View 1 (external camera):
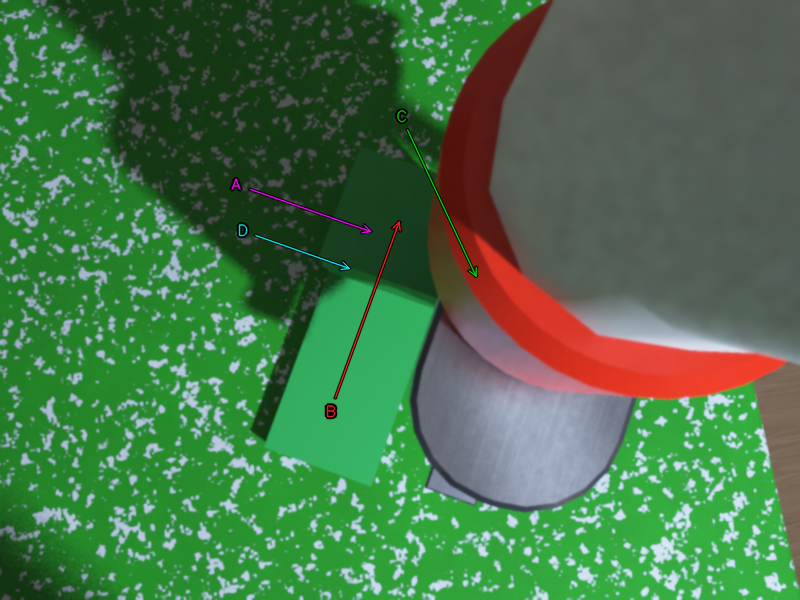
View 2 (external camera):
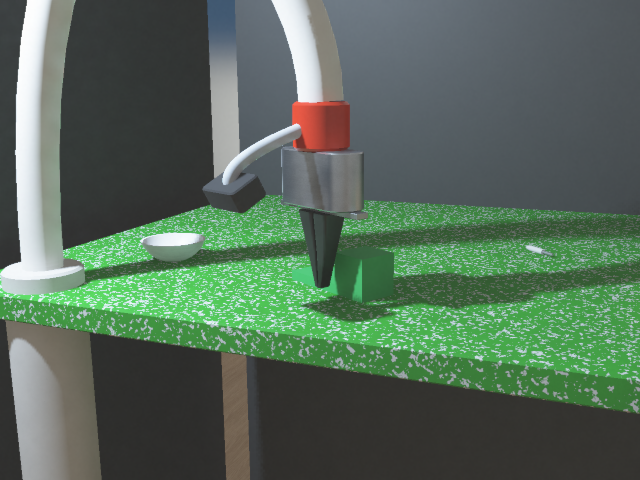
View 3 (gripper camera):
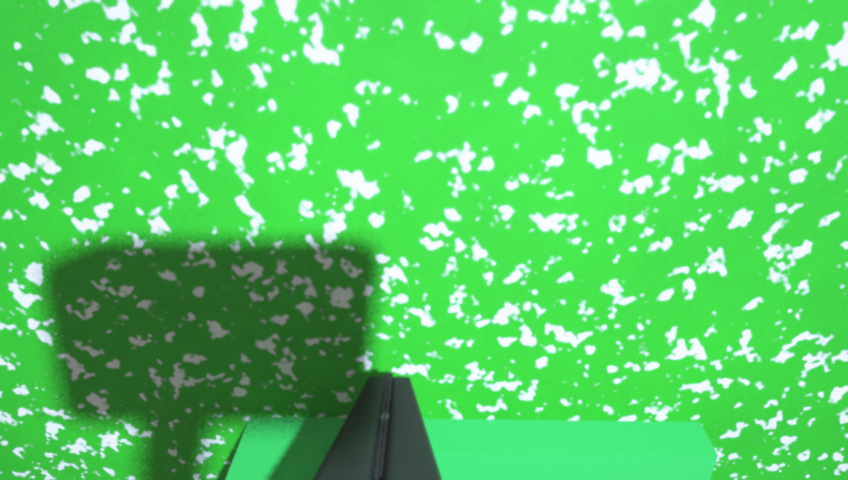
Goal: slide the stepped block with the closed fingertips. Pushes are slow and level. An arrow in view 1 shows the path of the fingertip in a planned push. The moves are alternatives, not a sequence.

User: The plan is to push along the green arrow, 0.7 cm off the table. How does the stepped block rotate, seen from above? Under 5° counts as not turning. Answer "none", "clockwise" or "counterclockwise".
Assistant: clockwise

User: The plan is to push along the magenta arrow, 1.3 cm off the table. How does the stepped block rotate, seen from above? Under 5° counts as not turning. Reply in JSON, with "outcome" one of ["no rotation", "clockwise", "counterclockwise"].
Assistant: {"outcome": "clockwise"}
